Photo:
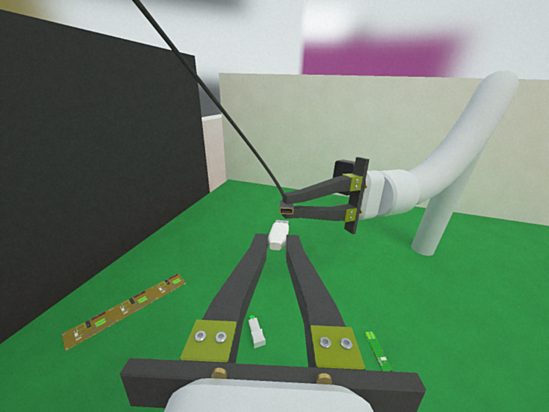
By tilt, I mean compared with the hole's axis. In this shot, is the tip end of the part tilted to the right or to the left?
It's tilted to the right.
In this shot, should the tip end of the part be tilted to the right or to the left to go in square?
It should be tilted to the left.
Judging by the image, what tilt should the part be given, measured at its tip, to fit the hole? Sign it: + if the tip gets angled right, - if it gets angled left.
-7°
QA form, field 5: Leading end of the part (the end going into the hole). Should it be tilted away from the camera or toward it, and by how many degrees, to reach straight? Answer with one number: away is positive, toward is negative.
-3°
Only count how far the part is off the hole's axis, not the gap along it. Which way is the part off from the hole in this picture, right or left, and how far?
Left, 4.4 mm
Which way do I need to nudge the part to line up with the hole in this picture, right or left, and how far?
Right, 4.4 mm
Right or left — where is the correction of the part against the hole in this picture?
Right
